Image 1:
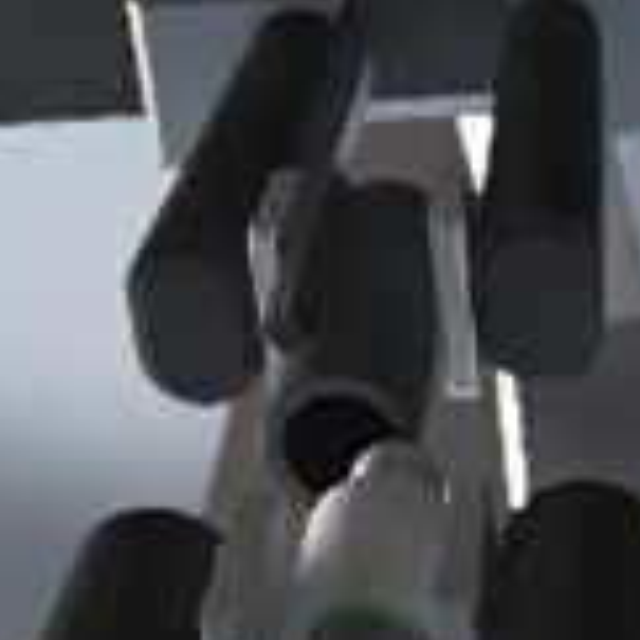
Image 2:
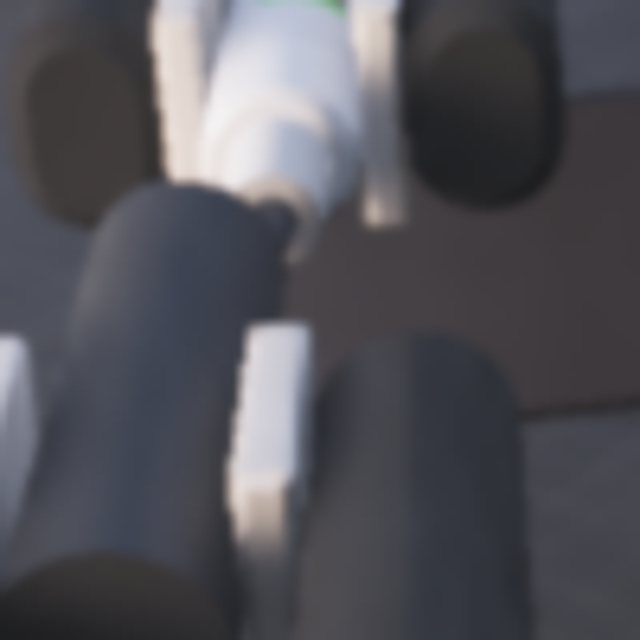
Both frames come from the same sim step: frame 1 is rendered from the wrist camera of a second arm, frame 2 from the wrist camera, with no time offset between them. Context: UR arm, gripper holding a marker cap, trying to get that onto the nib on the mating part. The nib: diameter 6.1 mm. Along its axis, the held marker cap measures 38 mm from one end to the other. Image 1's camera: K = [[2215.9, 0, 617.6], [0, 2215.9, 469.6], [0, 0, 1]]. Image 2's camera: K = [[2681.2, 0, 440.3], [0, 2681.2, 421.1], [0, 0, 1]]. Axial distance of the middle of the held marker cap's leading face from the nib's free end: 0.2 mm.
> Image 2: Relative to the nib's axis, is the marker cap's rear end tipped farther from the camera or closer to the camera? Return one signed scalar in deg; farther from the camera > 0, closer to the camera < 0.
0
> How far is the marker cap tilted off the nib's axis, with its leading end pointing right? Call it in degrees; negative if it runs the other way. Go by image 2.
0
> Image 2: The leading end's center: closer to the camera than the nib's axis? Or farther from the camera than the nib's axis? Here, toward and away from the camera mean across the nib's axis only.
farther
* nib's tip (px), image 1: (403, 445)
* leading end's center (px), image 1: (340, 446)
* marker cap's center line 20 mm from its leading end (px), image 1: (368, 327)
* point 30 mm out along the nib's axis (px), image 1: (434, 276)
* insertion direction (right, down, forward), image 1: [0.01, 0.44, -0.90]
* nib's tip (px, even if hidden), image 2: (266, 259)
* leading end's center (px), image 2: (189, 266)
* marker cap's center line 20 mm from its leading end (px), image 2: (152, 448)
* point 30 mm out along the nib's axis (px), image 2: (226, 551)
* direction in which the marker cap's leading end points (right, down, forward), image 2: [0.00, -0.47, 0.88]
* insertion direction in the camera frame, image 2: [0.00, -0.47, 0.88]
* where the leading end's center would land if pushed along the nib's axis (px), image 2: (189, 264)
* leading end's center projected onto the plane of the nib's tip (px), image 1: (339, 448)
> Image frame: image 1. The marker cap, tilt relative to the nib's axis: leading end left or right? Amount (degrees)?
0°
